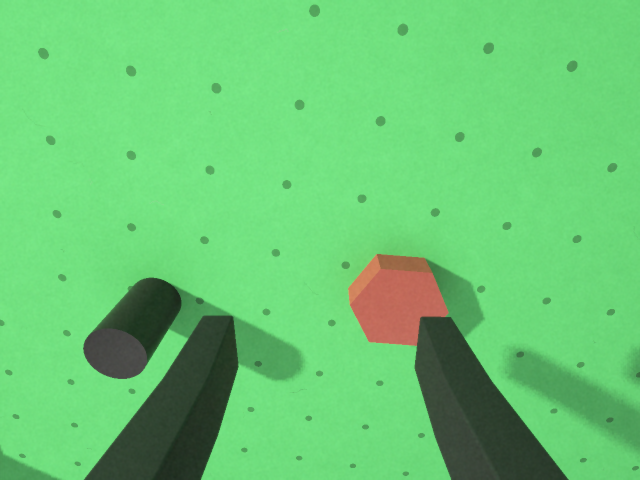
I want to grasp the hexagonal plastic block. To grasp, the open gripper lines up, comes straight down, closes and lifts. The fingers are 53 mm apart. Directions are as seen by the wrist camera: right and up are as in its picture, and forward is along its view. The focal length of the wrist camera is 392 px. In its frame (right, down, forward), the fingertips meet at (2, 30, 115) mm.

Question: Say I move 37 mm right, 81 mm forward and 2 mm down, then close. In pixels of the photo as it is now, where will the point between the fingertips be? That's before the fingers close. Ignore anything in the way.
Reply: (397, 303)

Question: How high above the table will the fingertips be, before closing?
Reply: 12 mm

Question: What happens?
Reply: It's held firmly, and lifts cleanly.

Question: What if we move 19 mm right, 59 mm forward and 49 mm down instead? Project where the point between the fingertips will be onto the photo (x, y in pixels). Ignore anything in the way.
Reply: (367, 417)

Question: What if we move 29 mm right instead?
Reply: (426, 343)
